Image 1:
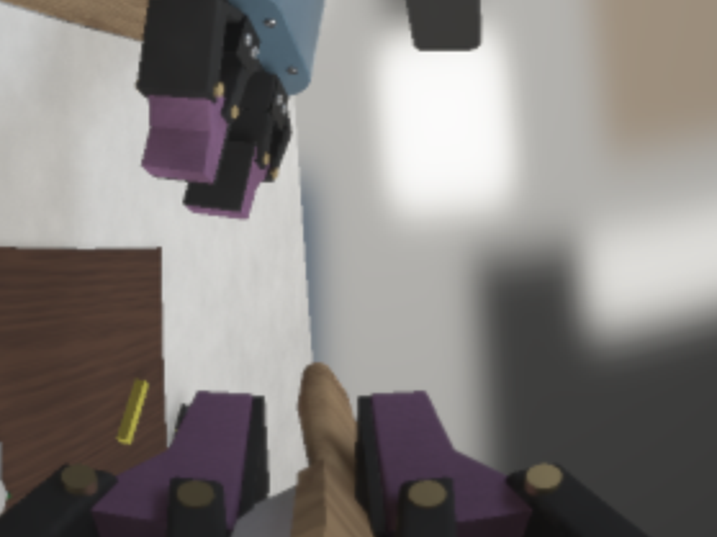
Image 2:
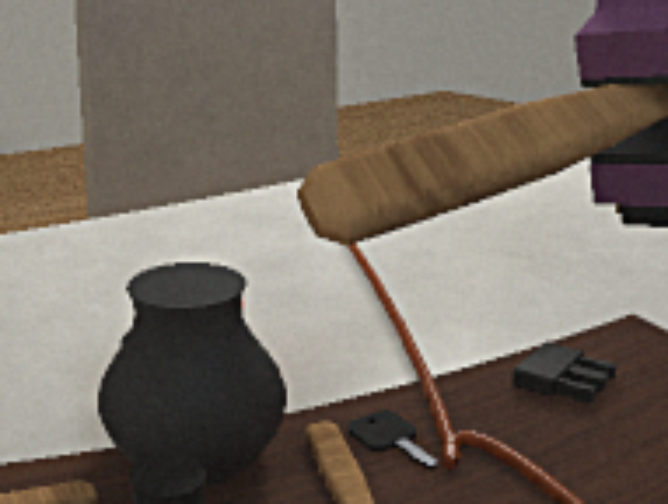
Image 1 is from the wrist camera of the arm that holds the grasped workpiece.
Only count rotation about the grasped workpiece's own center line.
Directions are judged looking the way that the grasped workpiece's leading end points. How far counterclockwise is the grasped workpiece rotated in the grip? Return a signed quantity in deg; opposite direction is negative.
+32
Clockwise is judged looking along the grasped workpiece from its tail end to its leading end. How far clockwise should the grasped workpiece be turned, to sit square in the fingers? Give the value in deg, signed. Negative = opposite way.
+32
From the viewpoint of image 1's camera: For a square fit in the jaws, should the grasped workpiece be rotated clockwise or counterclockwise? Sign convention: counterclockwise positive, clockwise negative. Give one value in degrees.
-32
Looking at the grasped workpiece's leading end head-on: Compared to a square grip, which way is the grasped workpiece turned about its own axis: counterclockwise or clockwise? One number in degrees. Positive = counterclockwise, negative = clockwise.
-32
